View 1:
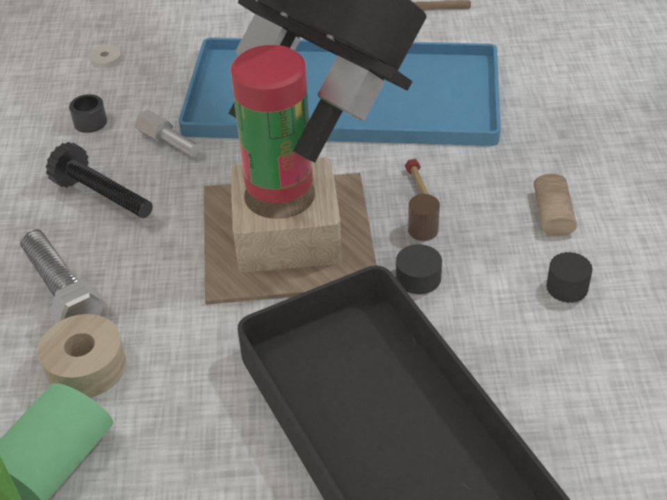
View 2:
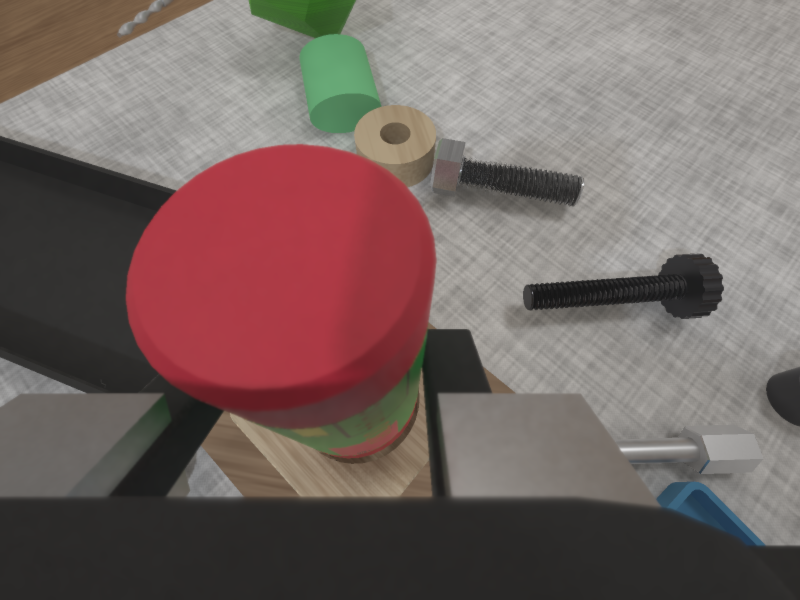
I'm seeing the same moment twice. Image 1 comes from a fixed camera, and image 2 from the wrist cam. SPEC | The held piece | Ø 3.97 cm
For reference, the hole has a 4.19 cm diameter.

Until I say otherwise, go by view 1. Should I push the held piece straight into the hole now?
Yes. It's lined up and straight, so guide it straight in.
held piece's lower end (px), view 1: x=278, y=182
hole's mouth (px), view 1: x=279, y=194
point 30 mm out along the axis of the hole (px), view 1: x=276, y=155
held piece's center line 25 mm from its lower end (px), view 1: x=275, y=149
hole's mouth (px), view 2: x=357, y=396
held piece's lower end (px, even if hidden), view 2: x=354, y=391
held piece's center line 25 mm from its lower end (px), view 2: x=343, y=370
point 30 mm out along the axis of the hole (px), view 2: x=345, y=373
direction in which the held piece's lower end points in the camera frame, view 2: [0.00, 0.43, 0.90]
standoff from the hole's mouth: 9 mm
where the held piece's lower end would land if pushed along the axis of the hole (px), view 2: x=357, y=397
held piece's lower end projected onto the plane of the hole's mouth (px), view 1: x=279, y=194
